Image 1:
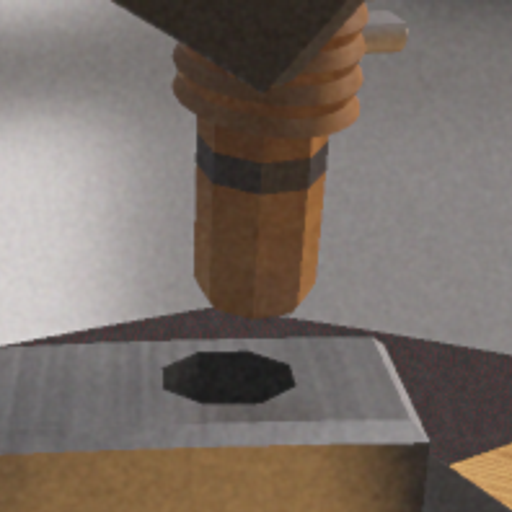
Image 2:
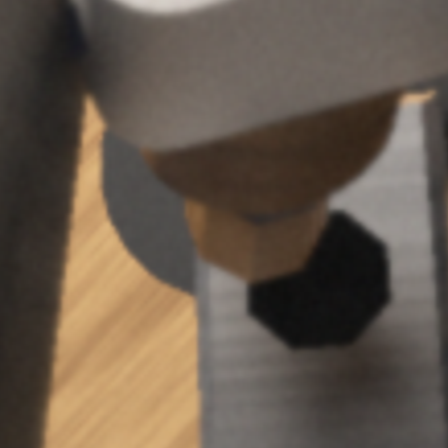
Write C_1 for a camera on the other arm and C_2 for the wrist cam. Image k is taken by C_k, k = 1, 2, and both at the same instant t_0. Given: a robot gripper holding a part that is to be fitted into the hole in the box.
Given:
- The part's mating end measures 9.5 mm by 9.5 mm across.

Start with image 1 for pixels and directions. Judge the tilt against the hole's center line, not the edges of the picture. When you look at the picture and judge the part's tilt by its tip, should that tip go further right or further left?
The tip should go further right.

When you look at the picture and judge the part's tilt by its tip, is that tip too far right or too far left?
The tip is too far left.

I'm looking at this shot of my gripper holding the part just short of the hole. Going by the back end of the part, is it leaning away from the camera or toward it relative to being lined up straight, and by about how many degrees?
Toward the camera, 12°

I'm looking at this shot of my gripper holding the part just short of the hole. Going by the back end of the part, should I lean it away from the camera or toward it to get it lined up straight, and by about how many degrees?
Away from the camera, 12°

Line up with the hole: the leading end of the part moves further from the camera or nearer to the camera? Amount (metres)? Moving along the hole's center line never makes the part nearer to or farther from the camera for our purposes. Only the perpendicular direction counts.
Nearer, 0.0040 m

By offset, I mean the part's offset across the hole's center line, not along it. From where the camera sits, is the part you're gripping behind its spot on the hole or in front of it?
Behind

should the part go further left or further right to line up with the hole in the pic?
further left

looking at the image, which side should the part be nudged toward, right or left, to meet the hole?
left
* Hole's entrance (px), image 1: (228, 376)
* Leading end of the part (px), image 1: (253, 291)
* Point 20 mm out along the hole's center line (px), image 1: (228, 142)
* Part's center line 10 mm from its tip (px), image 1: (259, 186)
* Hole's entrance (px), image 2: (318, 279)
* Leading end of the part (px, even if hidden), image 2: (253, 224)
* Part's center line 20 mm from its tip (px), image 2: (269, 100)
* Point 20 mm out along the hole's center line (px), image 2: (280, 177)
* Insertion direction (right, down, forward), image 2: [0.17, 0.40, 0.90]
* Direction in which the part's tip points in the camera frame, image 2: [-0.03, 0.44, 0.90]
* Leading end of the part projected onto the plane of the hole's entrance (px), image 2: (266, 253)
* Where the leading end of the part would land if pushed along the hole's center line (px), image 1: (252, 357)
